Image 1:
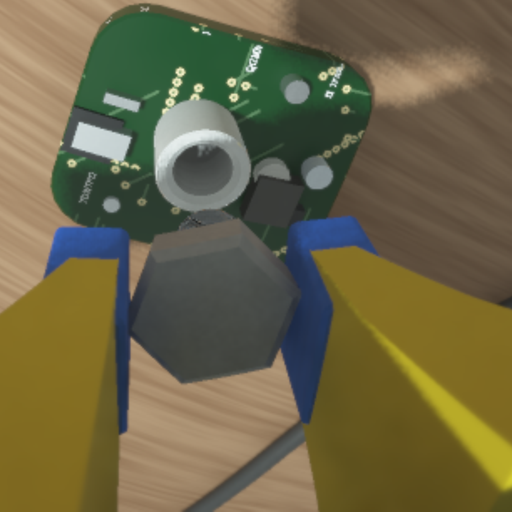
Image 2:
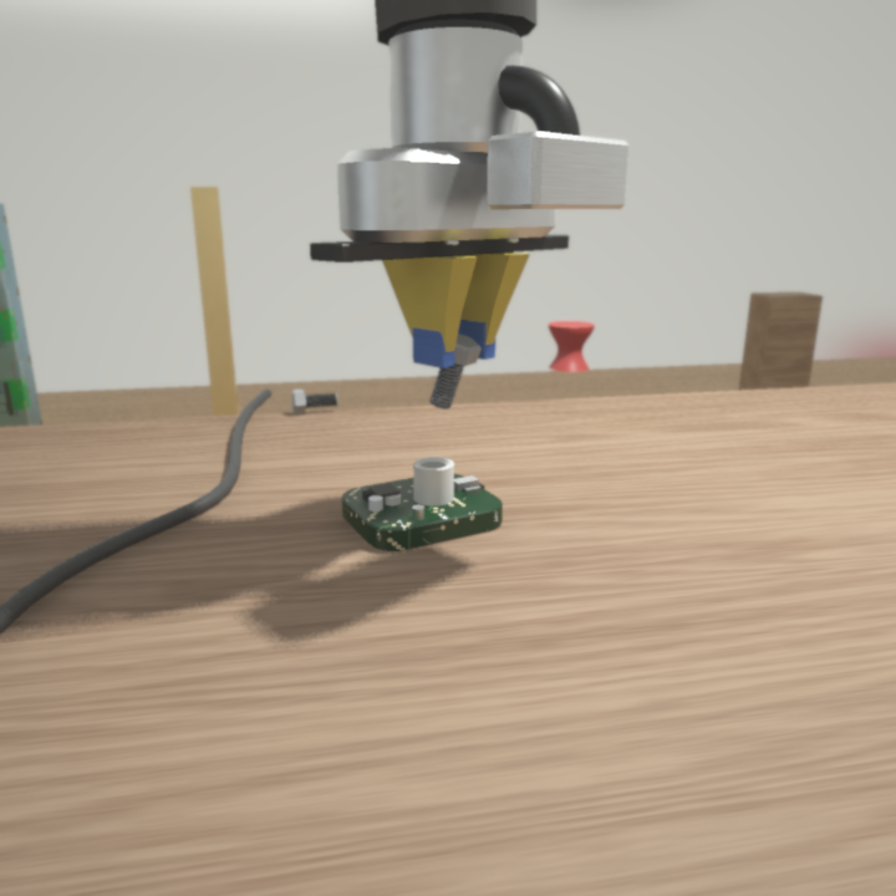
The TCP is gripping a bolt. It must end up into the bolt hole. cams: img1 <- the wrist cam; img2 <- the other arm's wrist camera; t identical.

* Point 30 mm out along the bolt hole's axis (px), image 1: x=221, y=267
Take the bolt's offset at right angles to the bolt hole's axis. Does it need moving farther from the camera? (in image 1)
Yes.
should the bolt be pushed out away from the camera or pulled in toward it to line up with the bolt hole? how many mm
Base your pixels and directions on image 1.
pushed out away from the camera, 2.9 mm
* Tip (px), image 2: x=440, y=404
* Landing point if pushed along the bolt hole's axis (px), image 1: x=195, y=161
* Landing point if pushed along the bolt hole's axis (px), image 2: x=440, y=463
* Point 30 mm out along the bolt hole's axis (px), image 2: x=433, y=396
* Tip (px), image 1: x=209, y=239
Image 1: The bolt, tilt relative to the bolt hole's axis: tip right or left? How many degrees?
Right, 1.9 degrees
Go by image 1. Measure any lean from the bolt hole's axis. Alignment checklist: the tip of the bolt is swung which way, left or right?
right
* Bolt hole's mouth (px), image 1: x=203, y=173
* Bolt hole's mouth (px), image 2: x=433, y=462
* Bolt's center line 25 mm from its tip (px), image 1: x=211, y=299
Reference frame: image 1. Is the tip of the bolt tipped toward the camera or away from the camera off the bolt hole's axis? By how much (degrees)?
Away, 18.9 degrees
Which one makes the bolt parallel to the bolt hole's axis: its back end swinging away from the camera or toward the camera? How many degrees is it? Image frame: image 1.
Away, 18.9 degrees
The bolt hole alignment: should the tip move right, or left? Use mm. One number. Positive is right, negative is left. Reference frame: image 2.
-2.9
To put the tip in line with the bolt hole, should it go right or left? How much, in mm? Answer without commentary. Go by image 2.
Left, 2.9 mm
